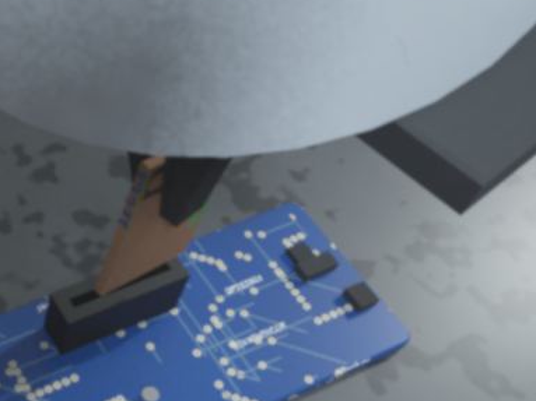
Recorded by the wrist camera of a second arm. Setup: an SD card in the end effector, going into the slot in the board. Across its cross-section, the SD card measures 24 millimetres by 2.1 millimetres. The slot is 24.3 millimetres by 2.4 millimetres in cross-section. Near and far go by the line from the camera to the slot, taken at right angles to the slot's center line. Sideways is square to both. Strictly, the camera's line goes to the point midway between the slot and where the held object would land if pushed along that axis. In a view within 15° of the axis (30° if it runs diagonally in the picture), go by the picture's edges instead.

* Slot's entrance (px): (120, 284)
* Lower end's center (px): (140, 270)
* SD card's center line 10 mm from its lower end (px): (155, 235)
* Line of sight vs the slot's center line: 36°
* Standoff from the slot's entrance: 10.9 mm
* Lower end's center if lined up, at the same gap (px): (130, 254)
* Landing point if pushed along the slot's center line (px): (130, 299)

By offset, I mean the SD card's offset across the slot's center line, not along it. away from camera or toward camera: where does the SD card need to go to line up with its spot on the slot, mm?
away from camera, 3.2 mm

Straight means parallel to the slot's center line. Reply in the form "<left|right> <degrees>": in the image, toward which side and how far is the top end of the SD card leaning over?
right 2

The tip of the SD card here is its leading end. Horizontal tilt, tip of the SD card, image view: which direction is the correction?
Right

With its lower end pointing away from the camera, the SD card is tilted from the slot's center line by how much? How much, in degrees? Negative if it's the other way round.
-10

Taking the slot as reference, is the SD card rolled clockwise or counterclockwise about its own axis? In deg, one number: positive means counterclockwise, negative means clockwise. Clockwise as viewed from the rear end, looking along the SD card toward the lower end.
11
